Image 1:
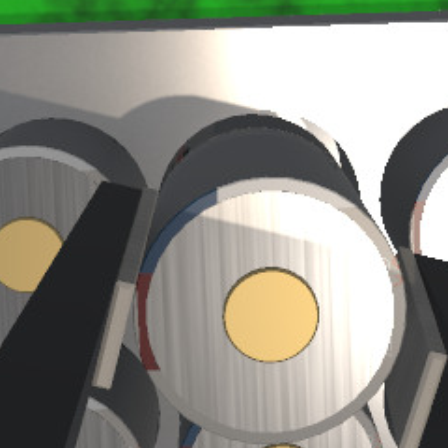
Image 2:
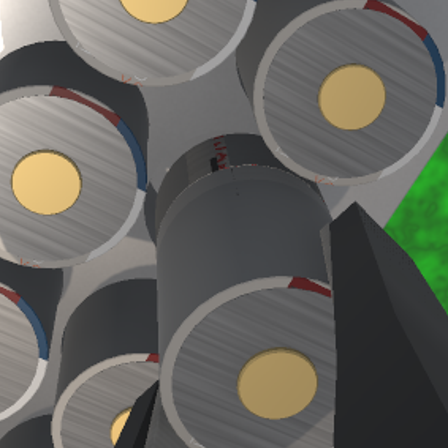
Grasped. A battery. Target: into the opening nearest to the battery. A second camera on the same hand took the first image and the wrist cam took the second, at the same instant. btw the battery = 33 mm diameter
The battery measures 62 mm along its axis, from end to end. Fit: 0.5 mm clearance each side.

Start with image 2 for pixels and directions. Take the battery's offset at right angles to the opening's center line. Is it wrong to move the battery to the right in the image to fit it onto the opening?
Yes

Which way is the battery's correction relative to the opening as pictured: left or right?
Left

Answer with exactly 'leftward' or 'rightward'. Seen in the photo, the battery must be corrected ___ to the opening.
leftward

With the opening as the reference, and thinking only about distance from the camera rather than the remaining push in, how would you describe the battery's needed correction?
Further from the camera
